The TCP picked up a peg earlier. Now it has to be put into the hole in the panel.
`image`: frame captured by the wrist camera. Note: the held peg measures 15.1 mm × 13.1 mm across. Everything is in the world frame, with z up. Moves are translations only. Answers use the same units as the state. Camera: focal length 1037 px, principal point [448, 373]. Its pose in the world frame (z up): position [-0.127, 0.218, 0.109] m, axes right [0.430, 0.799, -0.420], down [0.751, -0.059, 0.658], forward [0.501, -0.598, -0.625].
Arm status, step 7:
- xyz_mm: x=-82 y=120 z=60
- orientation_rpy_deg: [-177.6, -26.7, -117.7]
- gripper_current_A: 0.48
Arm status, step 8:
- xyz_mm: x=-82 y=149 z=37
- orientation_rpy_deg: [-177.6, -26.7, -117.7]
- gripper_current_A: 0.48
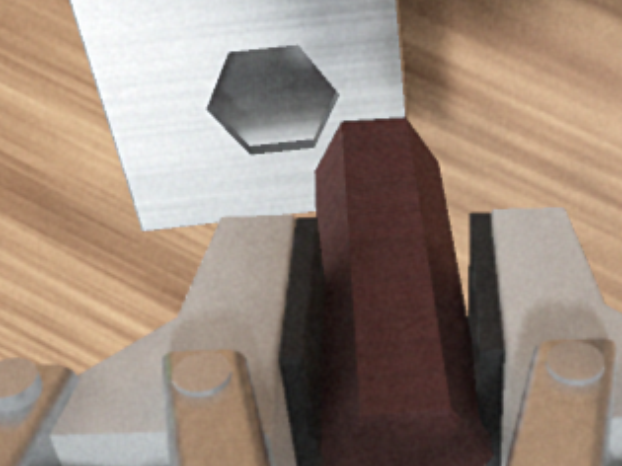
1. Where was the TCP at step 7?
x=-82 y=120 z=60

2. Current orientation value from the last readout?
[-177.6, -26.7, -117.7]

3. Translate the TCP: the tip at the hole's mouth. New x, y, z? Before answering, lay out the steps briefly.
Now at x=-82 y=149 z=37
Move by x=-9 y=-17 z=-7
x: -82 - 9 = -91
y: 149 - 17 = 132
z: 37 - 7 = 30
Final answer: x=-91 y=132 z=30
